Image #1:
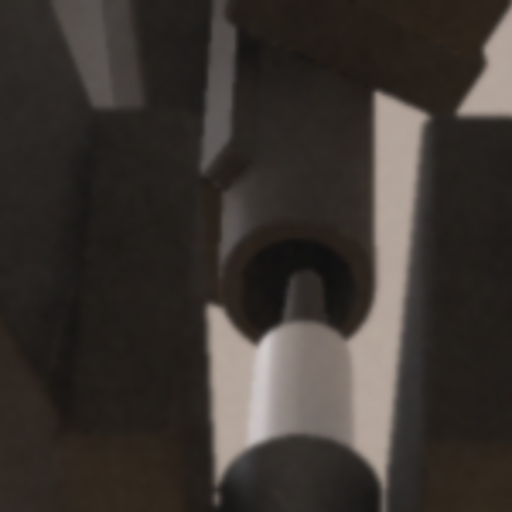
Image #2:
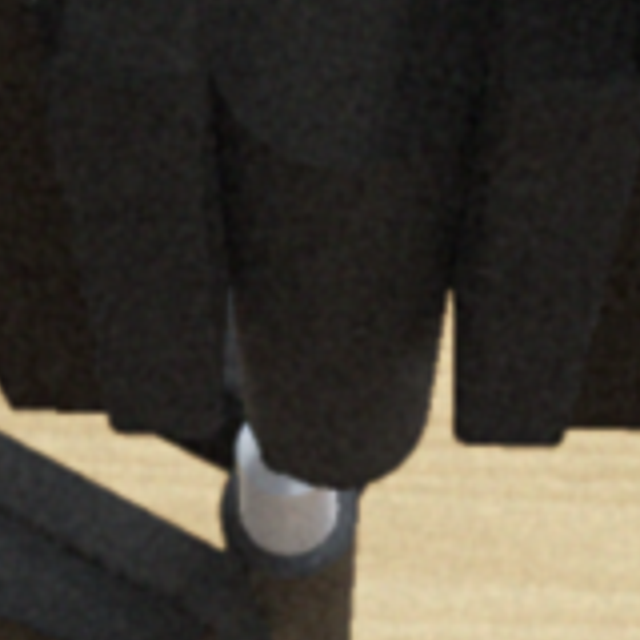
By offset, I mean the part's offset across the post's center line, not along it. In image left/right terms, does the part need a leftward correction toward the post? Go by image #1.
No
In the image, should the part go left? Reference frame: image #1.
No
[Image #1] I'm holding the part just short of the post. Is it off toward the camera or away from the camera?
It's off away from the camera.
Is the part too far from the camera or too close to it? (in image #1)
Too far from the camera, by 4.0 mm.
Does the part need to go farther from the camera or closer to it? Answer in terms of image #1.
Closer to the camera, by 4.0 mm.
